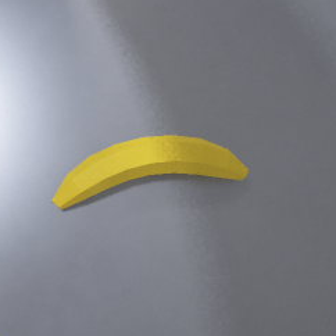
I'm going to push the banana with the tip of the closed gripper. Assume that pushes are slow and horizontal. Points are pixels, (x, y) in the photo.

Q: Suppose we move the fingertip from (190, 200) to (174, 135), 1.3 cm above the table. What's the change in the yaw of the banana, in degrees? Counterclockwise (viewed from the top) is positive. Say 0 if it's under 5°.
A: 37
